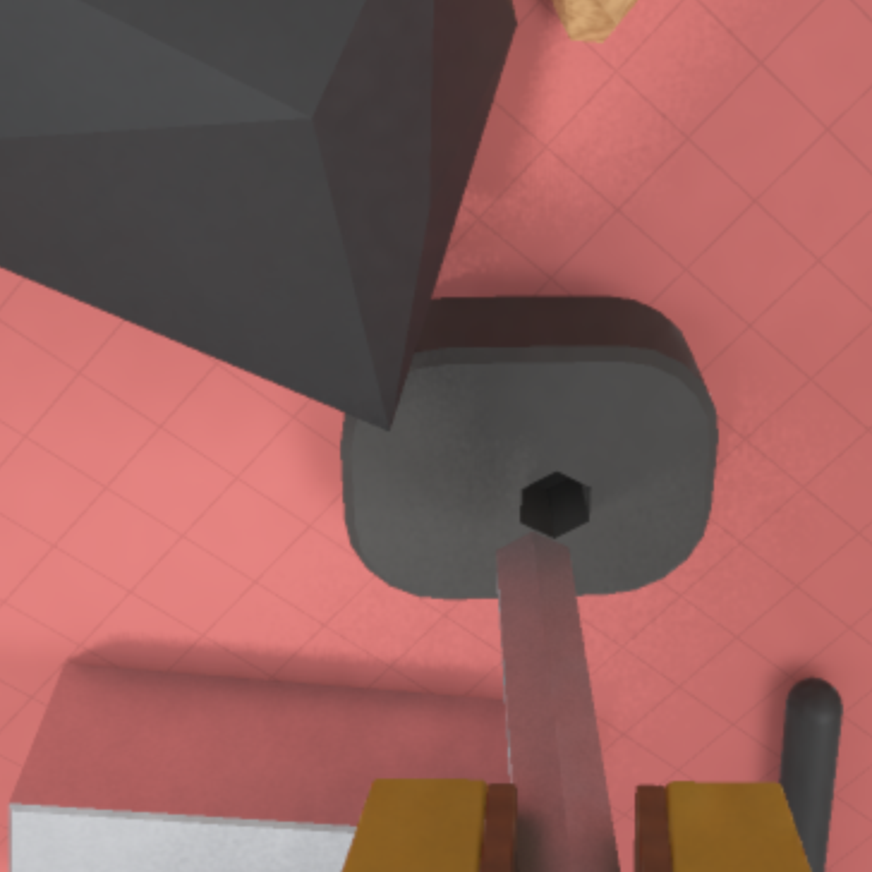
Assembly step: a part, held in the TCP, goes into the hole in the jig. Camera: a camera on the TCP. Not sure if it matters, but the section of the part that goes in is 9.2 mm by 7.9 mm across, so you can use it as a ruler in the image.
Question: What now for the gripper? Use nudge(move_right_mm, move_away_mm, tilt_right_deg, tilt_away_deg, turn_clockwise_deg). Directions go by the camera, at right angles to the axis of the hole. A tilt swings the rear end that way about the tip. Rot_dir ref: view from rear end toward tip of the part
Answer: nudge(3.6, 0.8, 0, 1, 2)
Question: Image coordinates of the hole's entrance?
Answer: [555, 505]
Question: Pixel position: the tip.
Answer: [532, 563]
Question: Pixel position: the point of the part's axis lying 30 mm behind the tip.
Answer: [554, 764]
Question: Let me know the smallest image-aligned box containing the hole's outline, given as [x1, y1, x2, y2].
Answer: [520, 473, 591, 537]
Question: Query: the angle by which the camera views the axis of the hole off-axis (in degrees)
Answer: 34.2 degrees
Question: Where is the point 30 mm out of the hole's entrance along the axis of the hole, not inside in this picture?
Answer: [583, 677]
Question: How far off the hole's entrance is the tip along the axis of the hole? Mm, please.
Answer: 11.6 mm
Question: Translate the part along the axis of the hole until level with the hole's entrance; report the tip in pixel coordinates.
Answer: [525, 504]
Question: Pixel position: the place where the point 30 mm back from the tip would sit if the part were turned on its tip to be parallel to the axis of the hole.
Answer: [557, 766]
